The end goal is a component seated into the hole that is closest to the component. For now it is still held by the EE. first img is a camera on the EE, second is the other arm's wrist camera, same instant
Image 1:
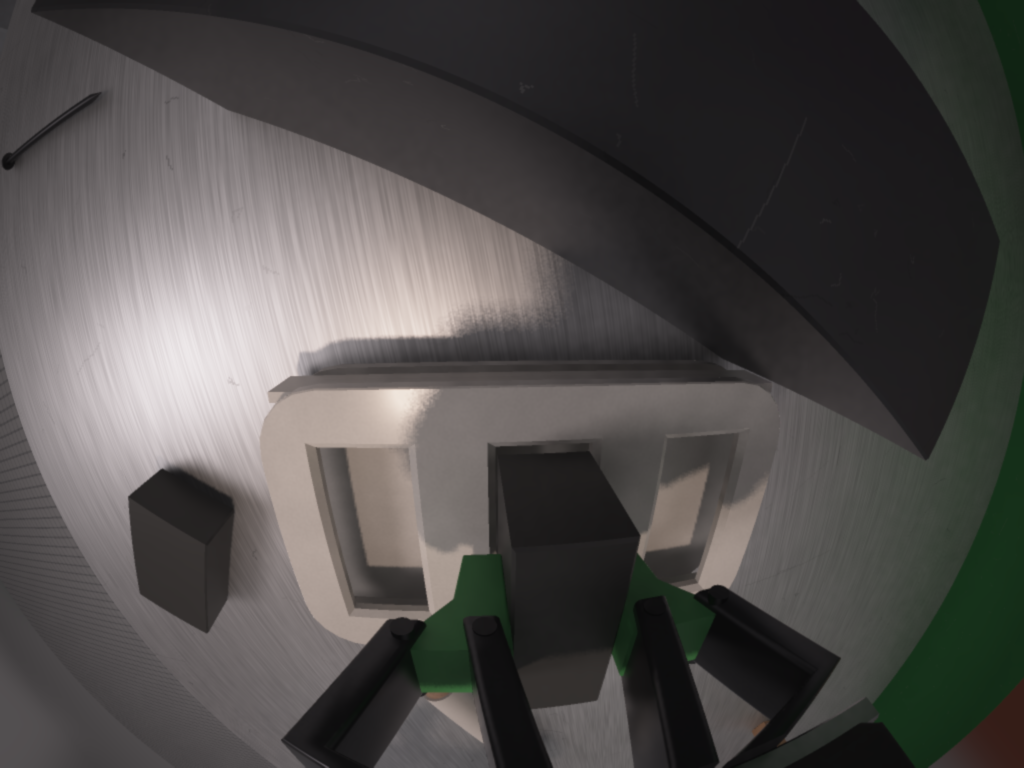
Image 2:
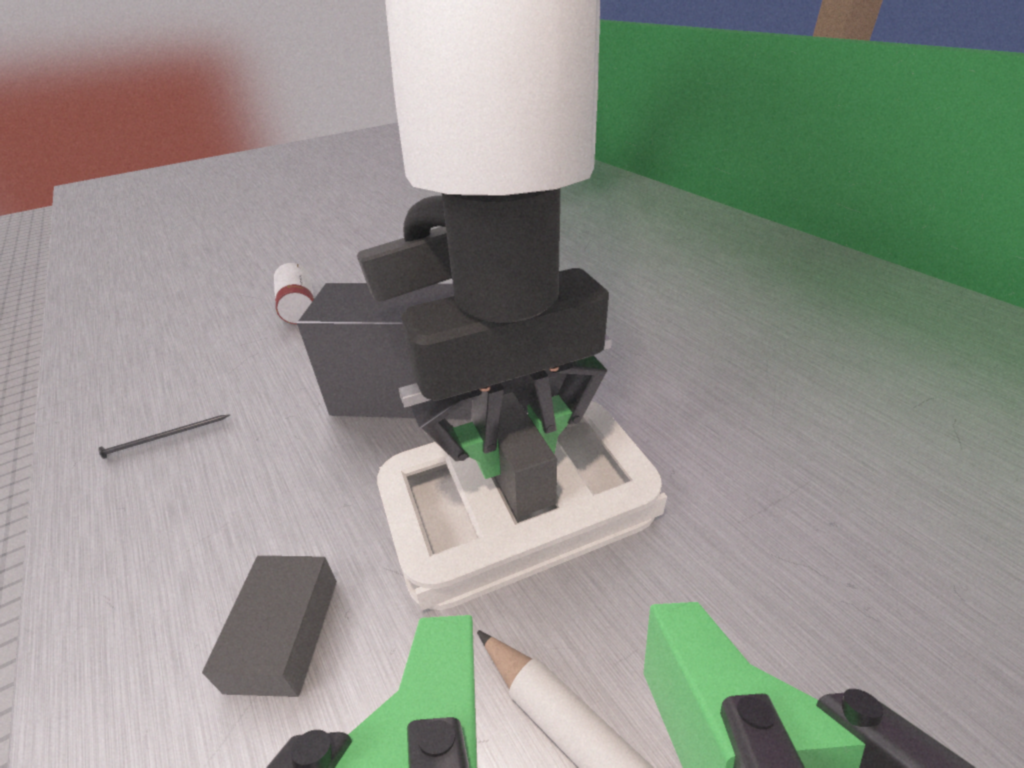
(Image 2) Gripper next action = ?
It's lined up and straight, so push it straight in.
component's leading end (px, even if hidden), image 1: (539, 542)
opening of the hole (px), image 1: (541, 542)
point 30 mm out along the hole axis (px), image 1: (562, 623)
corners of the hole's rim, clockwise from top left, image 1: (495, 449), (594, 445), (574, 608), (497, 614)
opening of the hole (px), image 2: (517, 474)
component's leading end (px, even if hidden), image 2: (516, 474)
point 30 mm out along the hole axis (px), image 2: (515, 436)
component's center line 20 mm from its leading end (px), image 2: (514, 450)
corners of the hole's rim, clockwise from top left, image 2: (479, 447), (516, 435), (559, 505), (517, 520)
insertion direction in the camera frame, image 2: [0.04, 0.78, 0.63]
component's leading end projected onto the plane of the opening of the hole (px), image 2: (516, 474)
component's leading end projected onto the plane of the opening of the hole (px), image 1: (539, 542)
